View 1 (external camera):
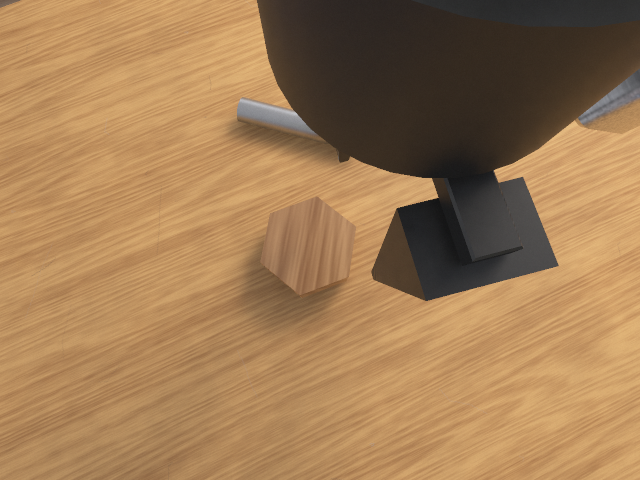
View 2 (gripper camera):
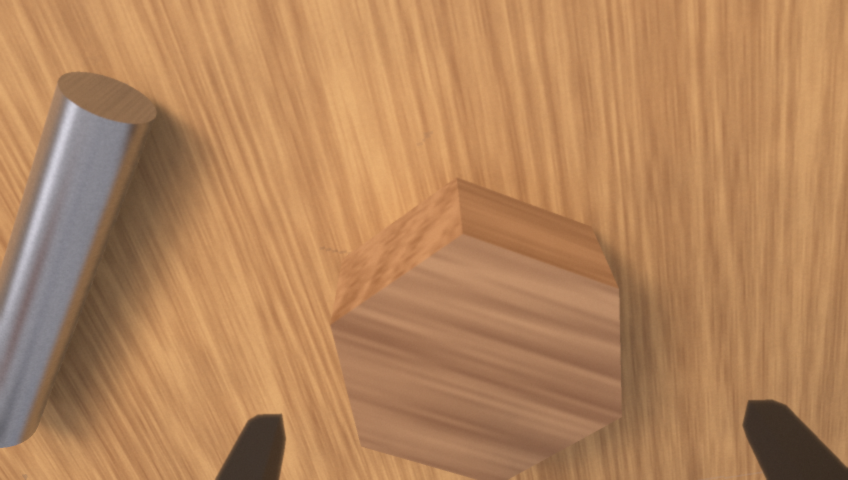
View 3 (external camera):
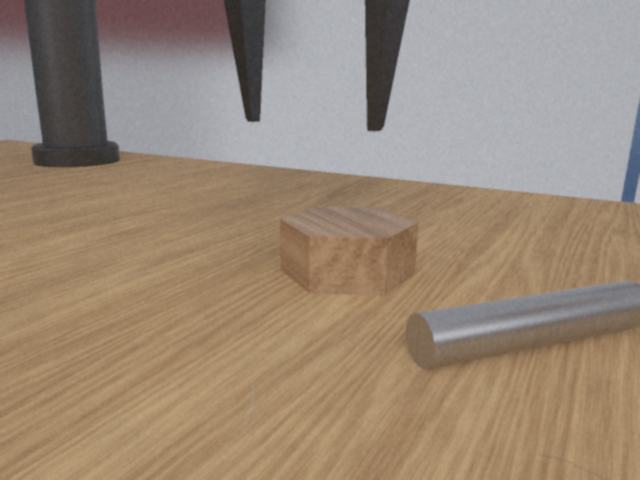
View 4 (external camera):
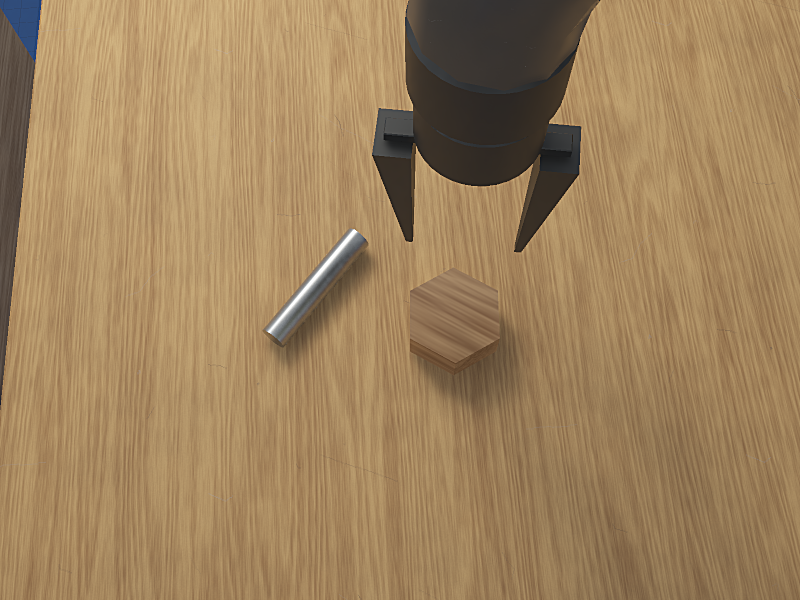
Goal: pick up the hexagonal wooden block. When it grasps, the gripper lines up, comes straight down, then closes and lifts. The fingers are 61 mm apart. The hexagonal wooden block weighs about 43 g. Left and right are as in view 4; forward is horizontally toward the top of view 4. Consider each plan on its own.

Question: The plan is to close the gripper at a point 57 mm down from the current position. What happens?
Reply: It slips out as the fingers close.

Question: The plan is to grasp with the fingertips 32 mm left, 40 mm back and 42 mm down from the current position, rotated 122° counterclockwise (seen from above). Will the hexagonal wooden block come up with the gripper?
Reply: No

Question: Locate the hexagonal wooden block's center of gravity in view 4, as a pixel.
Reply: (453, 321)

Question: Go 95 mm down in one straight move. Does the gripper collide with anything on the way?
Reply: Yes

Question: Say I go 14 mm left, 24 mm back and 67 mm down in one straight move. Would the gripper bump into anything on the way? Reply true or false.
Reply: true
